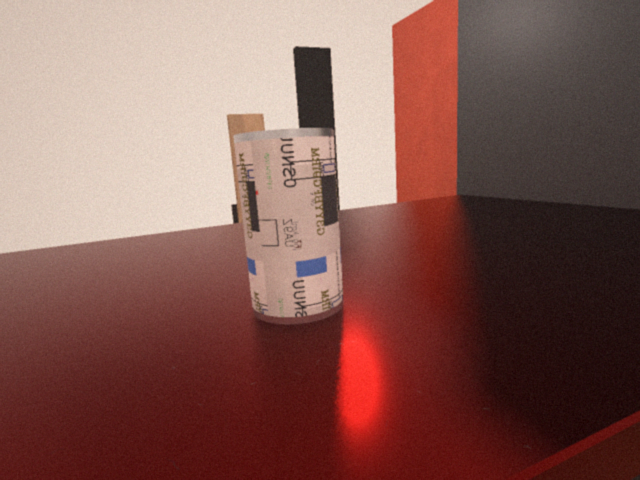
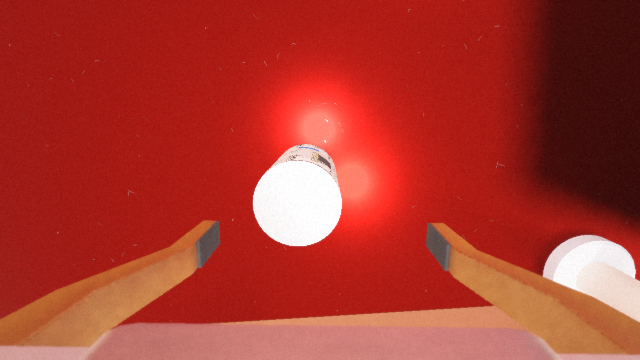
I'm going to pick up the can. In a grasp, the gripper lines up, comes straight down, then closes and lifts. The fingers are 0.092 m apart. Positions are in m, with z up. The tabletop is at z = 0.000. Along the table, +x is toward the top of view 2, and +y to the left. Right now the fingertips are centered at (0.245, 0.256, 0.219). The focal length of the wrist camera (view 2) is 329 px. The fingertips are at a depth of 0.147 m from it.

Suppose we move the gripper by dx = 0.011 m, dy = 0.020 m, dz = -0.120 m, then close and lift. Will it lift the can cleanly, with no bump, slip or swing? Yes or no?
No

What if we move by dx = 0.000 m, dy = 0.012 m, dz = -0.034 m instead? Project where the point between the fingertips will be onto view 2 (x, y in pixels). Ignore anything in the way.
(301, 210)

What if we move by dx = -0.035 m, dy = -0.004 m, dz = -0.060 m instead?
(329, 250)
